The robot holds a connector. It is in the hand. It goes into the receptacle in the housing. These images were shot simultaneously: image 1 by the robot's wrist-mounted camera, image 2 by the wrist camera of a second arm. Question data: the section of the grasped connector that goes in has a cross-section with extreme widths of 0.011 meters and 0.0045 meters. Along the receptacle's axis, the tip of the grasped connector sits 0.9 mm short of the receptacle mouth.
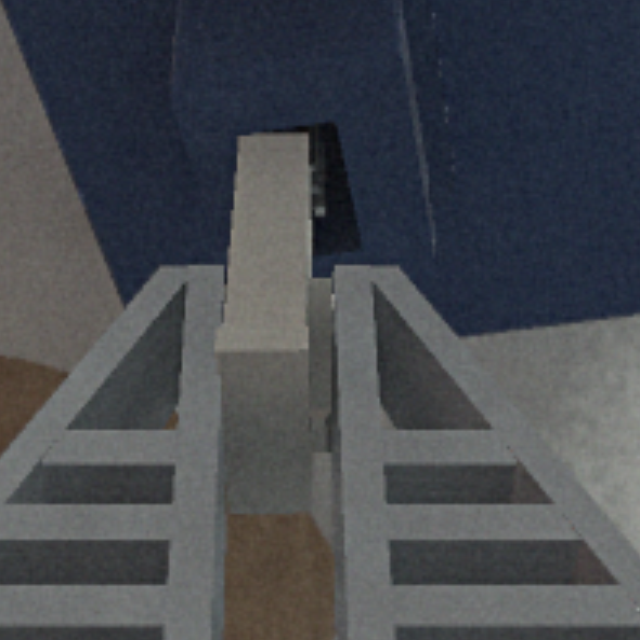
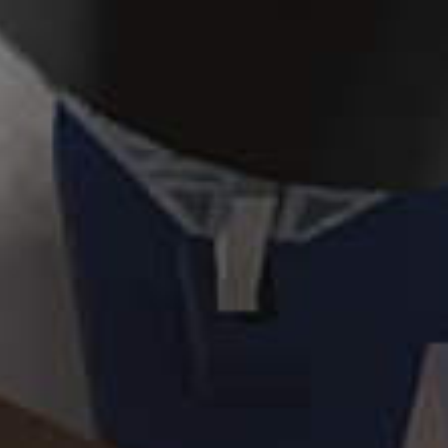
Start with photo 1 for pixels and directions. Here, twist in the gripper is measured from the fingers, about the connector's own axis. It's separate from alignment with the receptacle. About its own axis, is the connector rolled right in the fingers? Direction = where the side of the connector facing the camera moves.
no

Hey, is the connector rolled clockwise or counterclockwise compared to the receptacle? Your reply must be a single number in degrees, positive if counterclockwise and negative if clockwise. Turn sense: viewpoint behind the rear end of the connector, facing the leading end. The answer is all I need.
-9

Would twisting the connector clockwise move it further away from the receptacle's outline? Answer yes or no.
Yes

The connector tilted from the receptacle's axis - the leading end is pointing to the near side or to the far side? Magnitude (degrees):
8° to the far side
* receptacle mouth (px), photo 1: [312, 193]
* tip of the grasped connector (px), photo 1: [277, 202]
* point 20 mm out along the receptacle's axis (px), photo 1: [314, 416]
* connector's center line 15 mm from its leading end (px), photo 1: [271, 341]
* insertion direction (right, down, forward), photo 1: [0.01, -0.77, 0.64]
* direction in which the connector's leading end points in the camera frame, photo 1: [0.03, -0.67, 0.74]
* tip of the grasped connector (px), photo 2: [234, 277]
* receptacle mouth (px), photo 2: [252, 282]
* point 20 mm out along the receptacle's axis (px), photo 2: [271, 198]
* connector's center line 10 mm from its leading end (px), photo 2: [241, 228]
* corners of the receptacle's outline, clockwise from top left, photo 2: [224, 245], [264, 240], [280, 319], [239, 324]
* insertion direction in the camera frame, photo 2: [-0.01, 0.37, 0.93]
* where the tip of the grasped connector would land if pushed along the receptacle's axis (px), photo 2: [233, 281]
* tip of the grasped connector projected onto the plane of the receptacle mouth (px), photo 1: [277, 193]

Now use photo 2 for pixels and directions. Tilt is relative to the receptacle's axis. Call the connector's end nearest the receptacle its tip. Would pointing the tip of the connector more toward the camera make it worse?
Yes

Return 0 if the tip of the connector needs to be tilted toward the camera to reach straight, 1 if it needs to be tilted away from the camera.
1
